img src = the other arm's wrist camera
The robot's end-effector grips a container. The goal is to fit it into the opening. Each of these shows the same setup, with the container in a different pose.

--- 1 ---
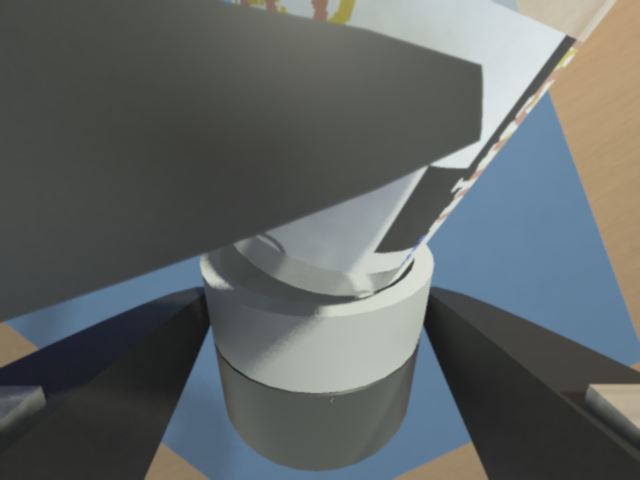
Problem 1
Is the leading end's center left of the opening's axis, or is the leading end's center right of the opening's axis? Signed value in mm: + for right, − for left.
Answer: 0.3
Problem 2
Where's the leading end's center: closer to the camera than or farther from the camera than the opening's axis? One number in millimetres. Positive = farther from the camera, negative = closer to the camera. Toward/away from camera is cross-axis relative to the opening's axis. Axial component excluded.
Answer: -8.2
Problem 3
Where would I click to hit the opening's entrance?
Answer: [317, 246]
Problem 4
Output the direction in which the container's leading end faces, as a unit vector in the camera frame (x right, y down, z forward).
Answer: [-0.29, 0.68, 0.68]

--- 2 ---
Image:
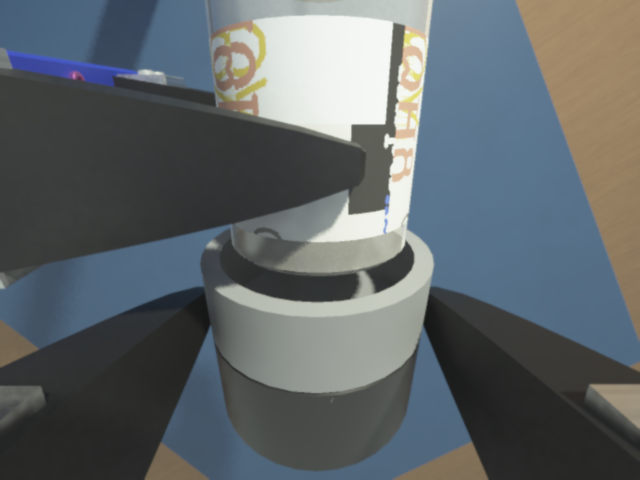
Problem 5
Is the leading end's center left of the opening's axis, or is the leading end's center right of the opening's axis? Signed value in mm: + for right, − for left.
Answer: 0.4
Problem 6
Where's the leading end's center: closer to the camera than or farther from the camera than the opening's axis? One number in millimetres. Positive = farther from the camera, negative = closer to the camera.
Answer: 2.5
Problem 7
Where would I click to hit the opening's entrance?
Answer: [317, 246]
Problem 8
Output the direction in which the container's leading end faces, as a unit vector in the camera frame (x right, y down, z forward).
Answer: [0.00, 0.93, 0.37]

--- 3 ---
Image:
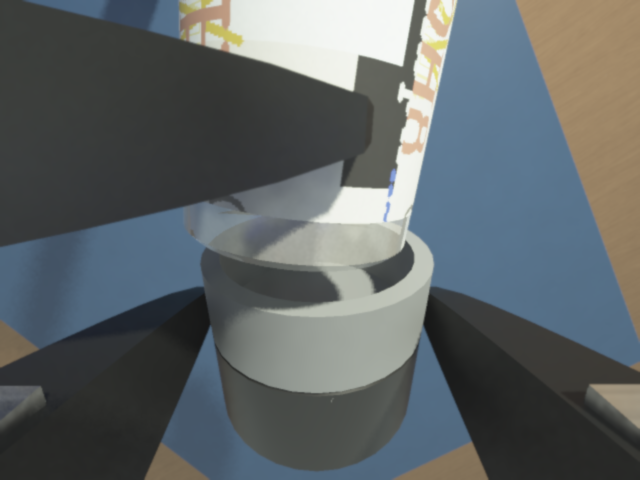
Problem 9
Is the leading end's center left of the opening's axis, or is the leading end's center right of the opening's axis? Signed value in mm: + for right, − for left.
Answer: -5.7
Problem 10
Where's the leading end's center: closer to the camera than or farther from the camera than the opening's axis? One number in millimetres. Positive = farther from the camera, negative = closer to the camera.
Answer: -14.2
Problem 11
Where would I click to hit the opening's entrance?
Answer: [317, 246]
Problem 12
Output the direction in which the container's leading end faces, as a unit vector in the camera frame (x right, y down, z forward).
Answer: [-0.12, 0.94, 0.31]

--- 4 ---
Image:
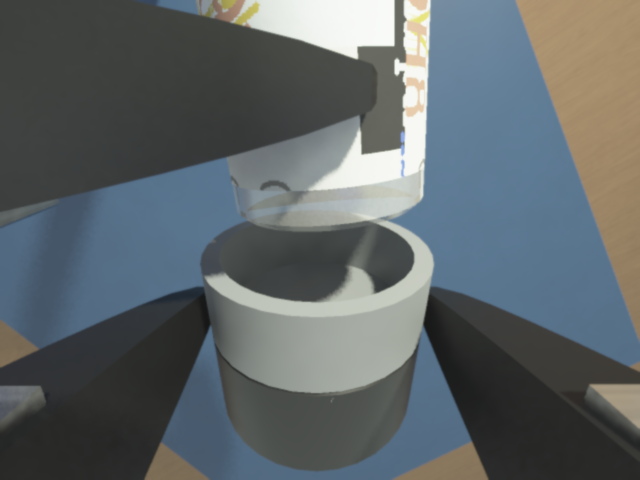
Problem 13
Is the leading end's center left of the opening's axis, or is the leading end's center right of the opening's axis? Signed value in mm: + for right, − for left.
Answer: 3.4
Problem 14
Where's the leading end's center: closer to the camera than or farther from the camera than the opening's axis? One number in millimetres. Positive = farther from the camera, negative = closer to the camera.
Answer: 1.2
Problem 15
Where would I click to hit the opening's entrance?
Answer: [317, 246]
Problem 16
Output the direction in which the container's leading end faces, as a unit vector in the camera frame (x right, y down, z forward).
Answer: [0.09, 0.93, 0.37]

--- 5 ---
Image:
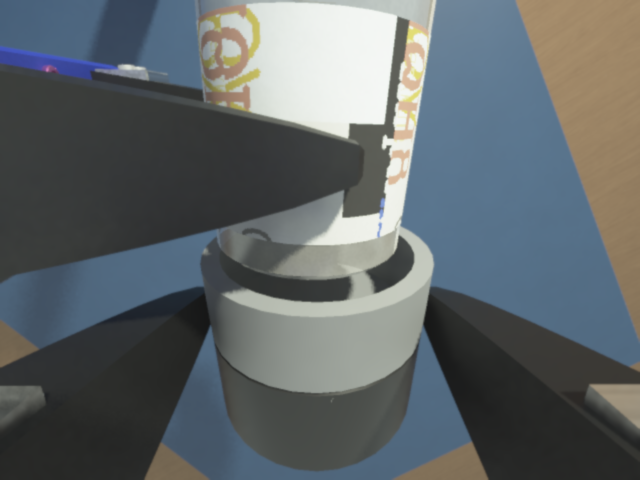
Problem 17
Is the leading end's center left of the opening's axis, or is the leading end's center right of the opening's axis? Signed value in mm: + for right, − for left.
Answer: -2.8
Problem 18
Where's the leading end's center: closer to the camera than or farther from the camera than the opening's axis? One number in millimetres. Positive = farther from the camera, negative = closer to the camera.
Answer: -0.3
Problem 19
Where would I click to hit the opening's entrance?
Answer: [317, 246]
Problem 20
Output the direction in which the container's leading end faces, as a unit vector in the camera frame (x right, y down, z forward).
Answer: [-0.05, 0.92, 0.40]

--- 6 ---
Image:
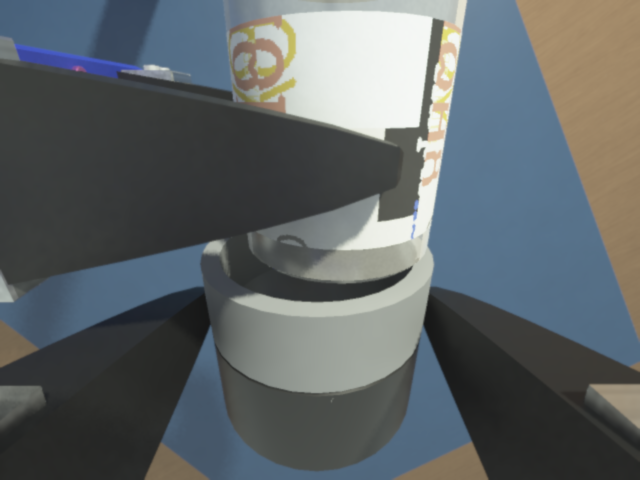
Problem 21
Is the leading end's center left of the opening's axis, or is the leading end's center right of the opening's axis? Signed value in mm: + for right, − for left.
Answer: 5.9
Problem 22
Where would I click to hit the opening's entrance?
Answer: [317, 246]
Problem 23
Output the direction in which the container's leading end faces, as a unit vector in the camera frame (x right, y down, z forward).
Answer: [0.00, 0.91, 0.41]

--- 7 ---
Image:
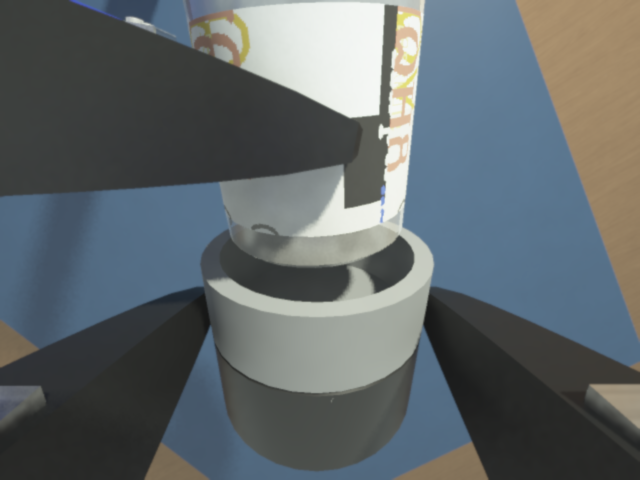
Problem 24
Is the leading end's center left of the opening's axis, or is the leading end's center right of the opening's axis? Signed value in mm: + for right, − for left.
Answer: -0.4
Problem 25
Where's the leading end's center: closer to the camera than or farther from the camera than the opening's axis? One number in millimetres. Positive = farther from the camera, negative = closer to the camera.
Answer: 4.6
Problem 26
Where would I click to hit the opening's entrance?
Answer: [317, 246]
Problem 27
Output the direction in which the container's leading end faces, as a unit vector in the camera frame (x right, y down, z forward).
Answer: [0.04, 0.88, 0.48]
